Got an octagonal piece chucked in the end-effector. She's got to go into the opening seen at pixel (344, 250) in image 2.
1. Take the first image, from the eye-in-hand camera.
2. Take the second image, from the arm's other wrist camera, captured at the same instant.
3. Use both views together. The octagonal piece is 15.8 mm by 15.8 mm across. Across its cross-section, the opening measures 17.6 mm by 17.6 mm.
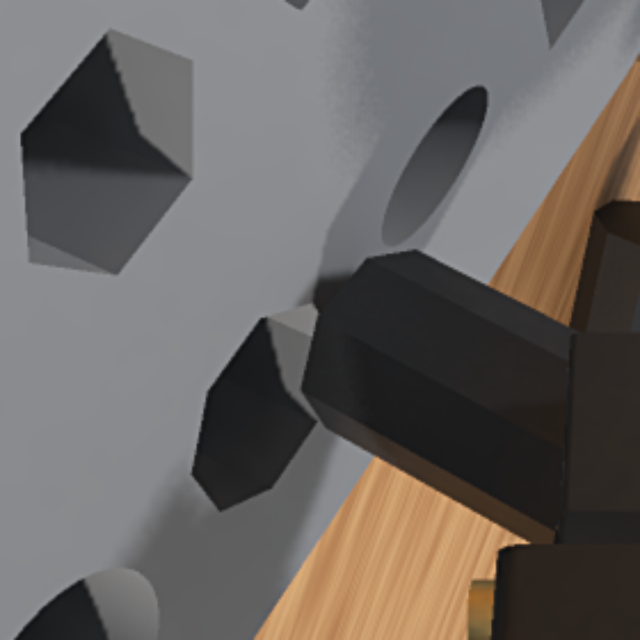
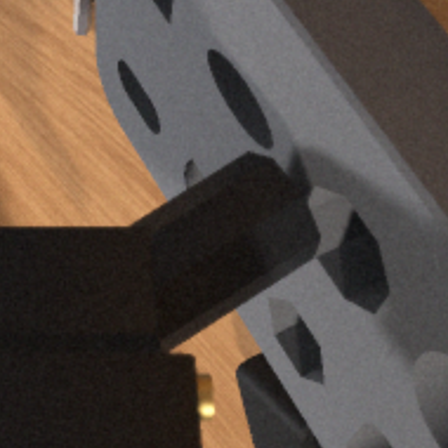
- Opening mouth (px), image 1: (266, 407)
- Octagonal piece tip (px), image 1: (370, 338)
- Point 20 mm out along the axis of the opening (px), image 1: (473, 502)
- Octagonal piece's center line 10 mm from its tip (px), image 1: (463, 388)
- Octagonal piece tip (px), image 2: (281, 204)
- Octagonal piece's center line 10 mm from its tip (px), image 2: (220, 243)
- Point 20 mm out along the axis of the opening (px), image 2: (214, 314)
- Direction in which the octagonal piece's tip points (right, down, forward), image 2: [0.84, -0.53, 0.13]
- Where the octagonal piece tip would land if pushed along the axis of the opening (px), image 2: (306, 192)
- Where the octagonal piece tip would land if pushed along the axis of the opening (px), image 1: (330, 321)
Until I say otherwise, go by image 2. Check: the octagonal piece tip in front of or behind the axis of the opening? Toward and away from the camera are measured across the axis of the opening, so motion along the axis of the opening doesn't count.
Behind
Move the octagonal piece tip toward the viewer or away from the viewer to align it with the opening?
Toward
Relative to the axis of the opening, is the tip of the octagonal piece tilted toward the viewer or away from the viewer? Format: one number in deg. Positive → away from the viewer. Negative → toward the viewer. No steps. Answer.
-2
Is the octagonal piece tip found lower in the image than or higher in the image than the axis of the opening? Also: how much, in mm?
9.3 mm higher
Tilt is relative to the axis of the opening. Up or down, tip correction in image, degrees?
Down 7°
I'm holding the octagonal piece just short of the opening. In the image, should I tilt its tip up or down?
Down
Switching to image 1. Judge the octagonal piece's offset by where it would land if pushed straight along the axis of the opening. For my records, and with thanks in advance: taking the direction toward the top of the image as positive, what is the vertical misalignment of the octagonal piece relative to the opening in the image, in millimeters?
+8.9 mm
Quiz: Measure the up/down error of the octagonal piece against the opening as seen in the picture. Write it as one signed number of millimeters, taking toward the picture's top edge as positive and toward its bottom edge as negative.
+8.9 mm
